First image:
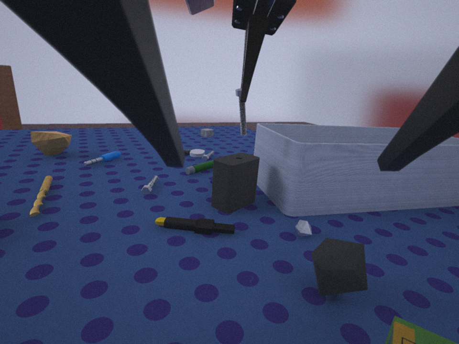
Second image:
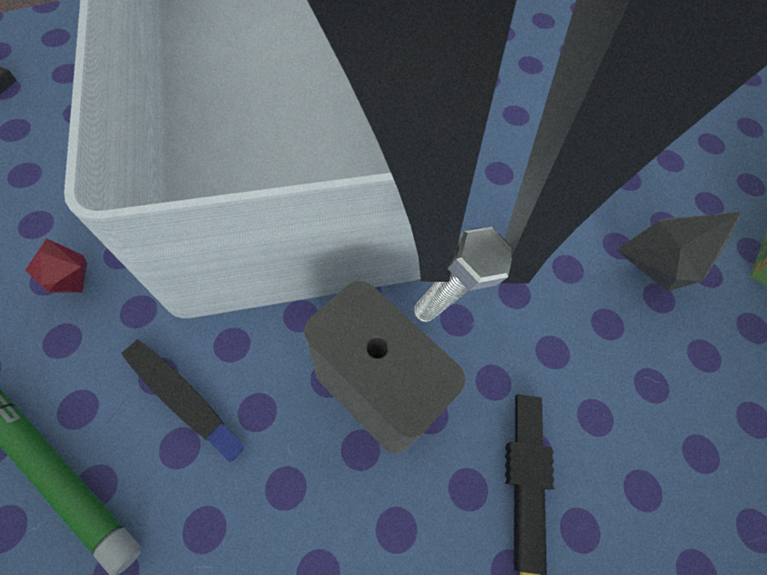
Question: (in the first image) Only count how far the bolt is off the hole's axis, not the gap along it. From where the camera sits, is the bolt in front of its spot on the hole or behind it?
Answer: in front
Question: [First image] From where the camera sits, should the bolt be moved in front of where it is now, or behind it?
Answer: behind
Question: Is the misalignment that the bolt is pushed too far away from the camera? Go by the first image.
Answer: No
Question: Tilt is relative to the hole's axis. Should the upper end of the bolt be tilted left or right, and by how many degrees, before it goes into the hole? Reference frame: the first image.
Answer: Right, 8 degrees
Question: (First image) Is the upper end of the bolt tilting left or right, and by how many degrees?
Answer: Left, 8 degrees
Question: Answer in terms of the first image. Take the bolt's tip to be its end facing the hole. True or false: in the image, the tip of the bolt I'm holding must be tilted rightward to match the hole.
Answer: False
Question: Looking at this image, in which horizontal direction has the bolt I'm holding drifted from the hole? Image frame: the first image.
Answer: To the right.
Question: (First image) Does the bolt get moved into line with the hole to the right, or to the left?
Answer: left
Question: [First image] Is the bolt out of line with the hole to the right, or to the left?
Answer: right
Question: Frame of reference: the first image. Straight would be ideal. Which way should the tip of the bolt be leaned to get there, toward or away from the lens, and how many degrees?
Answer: Toward the lens, 7°
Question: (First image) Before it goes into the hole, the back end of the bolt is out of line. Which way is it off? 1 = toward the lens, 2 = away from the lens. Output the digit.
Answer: 1
